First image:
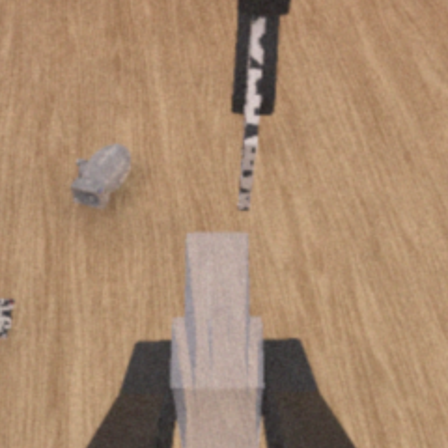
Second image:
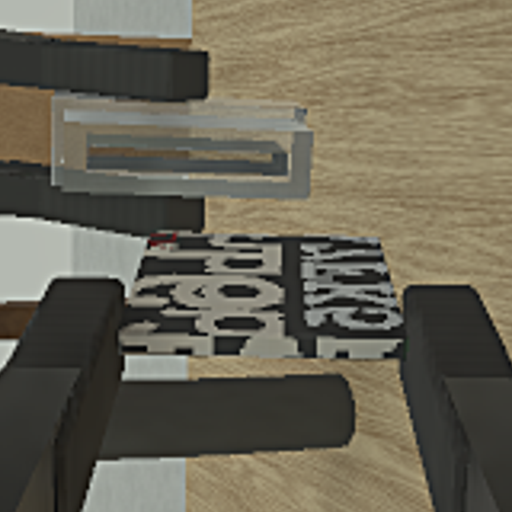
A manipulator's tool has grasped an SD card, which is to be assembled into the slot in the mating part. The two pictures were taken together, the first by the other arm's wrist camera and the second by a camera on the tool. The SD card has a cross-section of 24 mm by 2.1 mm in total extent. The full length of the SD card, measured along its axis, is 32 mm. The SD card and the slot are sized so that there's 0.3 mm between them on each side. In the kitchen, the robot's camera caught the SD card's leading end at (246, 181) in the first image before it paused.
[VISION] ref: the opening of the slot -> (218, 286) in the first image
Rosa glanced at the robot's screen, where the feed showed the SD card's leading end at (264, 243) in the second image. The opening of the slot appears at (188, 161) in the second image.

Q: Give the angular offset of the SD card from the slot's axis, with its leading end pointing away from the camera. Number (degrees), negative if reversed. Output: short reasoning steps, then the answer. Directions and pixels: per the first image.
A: Leading end at (246, 181)
30 mm back along its center line: (255, 40)
If it were straight, that would be at (244, 56)
The difference has a component of 16.9 px closer to the camera
At about 3.95 px/mm, that's 16.9 / 3.95 = 4.3 mm
Its back end leans asin(4.3 / 30) = 8° that way, so its leading end points farther from the camera
Final answer: +8

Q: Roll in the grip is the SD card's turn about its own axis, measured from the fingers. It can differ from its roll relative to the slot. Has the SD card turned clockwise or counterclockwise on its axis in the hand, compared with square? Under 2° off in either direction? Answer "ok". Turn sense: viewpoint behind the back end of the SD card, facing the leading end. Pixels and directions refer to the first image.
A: ok

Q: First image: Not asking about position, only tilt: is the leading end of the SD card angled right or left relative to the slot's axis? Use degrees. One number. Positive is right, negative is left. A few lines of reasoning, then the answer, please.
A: Leading end at (246, 181)
30 mm back along its center line: (255, 40)
If it were straight, that would be at (244, 56)
The difference has a component of 11.4 px right
At about 5.22 px/mm, that's 11.4 / 5.22 = 2.2 mm
Its back end leans asin(2.2 / 30) = 4° that way, so its leading end points left
Final answer: -4

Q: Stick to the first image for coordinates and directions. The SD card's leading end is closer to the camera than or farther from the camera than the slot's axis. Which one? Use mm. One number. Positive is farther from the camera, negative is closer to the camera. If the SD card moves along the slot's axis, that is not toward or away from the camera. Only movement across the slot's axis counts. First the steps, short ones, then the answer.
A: Leading end at (246, 181), slot at (218, 286)
Gap along the axis ≈ 24.7 mm
Pushed straight in, it lands at (249, 304)
Its miss has a component of 18.3 px farther from the camera
Scale that way ≈ 3.01 px/mm
Offset = 18.3 / 3.01 = 6.1 mm
Final answer: +6.1

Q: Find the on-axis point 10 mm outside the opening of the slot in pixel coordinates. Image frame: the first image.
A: (218, 232)

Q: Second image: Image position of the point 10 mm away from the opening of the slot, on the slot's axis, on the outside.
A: (196, 174)

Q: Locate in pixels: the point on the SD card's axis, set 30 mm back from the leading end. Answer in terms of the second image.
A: (262, 338)

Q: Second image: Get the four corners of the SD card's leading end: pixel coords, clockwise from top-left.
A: (150, 231), (378, 236), (377, 255), (150, 250)

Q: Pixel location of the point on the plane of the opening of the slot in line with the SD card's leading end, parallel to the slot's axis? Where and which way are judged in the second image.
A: (235, 202)

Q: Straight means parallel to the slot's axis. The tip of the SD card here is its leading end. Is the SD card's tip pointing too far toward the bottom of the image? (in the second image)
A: No

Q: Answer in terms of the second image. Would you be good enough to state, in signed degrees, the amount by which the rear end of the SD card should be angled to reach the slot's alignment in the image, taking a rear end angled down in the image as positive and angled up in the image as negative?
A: -4°
